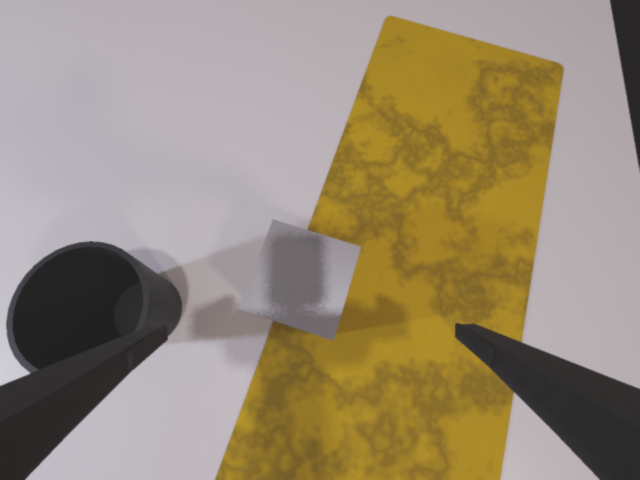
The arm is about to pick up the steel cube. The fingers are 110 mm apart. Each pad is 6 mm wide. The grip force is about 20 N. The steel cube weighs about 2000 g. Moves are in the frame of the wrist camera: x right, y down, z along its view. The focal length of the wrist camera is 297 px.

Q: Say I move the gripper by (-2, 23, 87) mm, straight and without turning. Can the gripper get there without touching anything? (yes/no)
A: yes

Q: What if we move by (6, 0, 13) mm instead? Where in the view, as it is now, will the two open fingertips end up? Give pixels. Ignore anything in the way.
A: (199, 322) and (455, 320)

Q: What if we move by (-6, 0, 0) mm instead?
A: (153, 332) and (439, 329)

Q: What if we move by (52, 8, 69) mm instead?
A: (311, 311) and (488, 309)

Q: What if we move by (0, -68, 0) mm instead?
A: (168, 154) and (454, 155)
